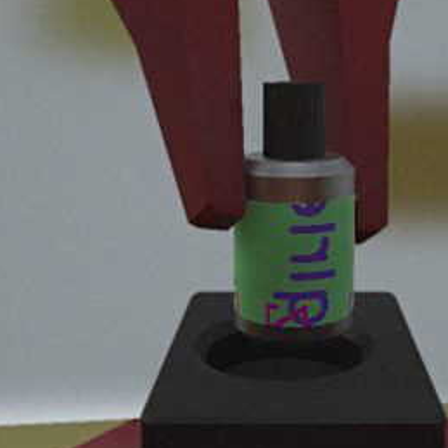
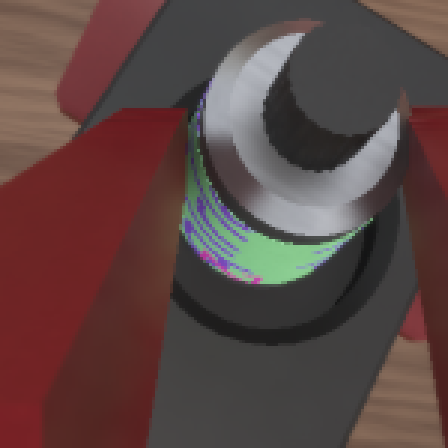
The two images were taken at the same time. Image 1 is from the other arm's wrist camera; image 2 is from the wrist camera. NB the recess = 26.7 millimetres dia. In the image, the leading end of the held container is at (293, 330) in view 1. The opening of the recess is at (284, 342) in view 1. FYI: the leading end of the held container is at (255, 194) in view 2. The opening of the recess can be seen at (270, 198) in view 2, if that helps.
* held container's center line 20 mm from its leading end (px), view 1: (293, 216)
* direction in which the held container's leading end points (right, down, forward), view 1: [0.00, 0.99, 0.16]
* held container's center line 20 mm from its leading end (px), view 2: (292, 146)
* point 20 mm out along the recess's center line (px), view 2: (308, 151)
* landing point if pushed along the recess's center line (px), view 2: (253, 197)
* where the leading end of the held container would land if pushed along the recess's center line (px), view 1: (293, 340)
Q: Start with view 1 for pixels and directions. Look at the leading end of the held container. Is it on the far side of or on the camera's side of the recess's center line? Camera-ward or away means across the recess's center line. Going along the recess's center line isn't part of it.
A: far side
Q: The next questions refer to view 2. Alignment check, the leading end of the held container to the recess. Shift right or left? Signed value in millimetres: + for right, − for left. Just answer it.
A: 2.0
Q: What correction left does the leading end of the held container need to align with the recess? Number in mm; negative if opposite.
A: -2.0
